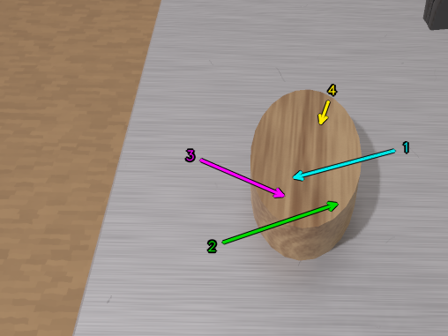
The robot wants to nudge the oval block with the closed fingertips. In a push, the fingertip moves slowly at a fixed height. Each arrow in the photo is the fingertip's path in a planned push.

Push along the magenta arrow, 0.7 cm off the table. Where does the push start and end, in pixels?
From (201, 160) to (282, 195)

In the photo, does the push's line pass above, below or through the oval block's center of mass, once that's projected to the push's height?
Below it

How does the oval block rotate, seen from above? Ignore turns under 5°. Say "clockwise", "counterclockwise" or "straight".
counterclockwise
